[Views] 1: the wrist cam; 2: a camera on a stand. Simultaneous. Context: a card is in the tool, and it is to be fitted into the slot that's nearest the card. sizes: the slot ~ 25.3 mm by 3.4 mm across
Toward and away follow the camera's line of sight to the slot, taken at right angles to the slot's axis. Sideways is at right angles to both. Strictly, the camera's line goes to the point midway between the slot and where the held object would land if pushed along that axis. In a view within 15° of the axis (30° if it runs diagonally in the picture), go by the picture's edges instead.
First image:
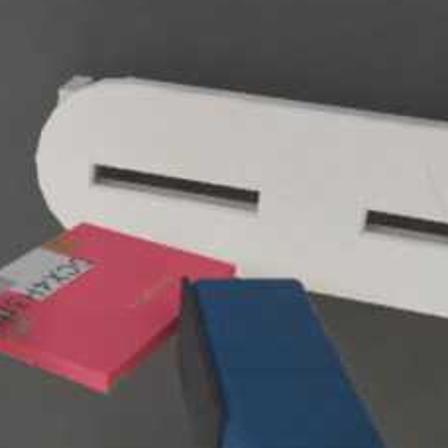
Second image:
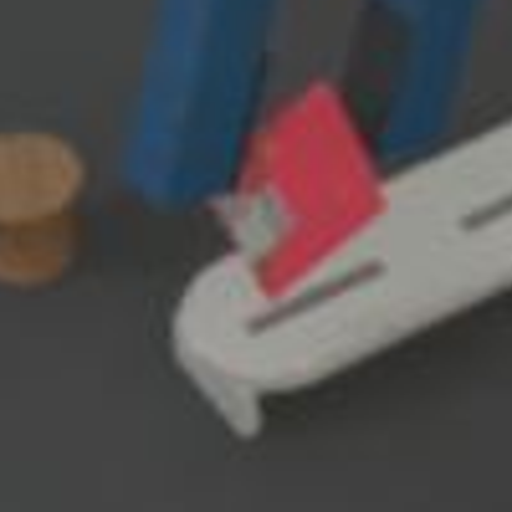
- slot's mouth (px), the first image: [173, 188]
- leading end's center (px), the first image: [155, 248]
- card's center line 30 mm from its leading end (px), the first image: [24, 341]
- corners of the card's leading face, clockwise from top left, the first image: [83, 221], [236, 264], [235, 278], [83, 234]
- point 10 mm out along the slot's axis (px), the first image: [160, 214]
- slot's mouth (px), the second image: [315, 293]
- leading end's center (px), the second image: [327, 252]
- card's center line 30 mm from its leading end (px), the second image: [269, 140]
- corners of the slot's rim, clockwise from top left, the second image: [242, 319], [377, 254], [388, 267], [253, 332]
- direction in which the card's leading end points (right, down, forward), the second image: [0.30, 0.67, 0.68]
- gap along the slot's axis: 12.4 mm
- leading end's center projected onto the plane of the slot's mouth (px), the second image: [331, 308]
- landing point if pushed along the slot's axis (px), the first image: [172, 214]
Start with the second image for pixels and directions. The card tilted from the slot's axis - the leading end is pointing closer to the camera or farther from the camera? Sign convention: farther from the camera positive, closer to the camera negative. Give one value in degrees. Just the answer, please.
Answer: 9
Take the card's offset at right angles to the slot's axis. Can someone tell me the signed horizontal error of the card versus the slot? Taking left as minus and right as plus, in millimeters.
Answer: +2.3 mm
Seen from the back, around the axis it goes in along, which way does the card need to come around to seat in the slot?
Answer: Clockwise
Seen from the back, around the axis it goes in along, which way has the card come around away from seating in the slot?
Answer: Counterclockwise
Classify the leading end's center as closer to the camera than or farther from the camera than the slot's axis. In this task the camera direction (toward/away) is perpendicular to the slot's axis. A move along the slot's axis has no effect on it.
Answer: closer
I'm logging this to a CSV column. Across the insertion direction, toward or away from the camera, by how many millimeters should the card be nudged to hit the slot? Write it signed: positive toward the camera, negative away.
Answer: -3.5
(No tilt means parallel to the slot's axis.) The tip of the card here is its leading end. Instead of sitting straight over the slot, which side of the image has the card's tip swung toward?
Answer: Right
